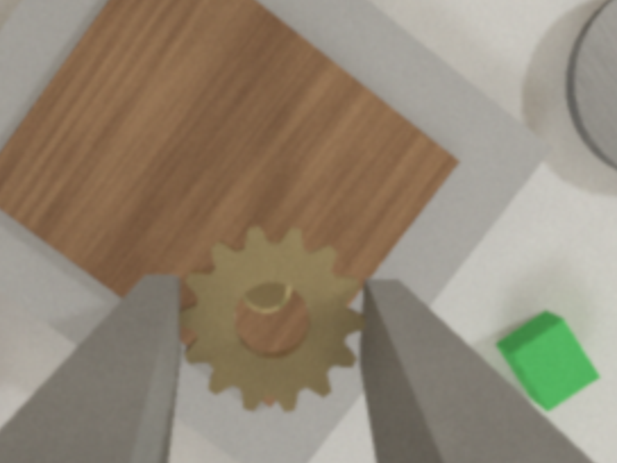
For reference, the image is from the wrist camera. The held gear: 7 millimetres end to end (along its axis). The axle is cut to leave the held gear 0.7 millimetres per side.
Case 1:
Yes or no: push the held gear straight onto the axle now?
Yes. It's lined up and straight, so guide it straight on.
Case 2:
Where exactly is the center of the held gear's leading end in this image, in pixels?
(271, 315)
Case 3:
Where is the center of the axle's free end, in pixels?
(265, 287)
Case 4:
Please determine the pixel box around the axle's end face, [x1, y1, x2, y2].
[244, 266, 286, 308]
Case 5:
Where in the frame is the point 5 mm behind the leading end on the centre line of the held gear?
(271, 319)
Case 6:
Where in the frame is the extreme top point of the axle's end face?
(265, 266)
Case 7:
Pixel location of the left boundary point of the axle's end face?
(244, 288)
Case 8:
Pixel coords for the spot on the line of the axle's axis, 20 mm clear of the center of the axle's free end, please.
(267, 299)
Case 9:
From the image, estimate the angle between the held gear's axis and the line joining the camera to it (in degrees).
7°
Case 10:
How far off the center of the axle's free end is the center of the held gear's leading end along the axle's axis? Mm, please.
Unclear when looking along the axis: probably 28 to 50 mm. A side view would settle it.
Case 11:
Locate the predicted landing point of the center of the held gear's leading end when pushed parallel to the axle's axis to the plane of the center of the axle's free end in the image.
(266, 287)
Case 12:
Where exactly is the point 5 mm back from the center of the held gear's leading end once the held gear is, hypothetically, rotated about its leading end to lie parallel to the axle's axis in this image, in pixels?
(271, 319)
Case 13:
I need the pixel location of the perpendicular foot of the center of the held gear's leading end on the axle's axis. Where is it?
(270, 315)
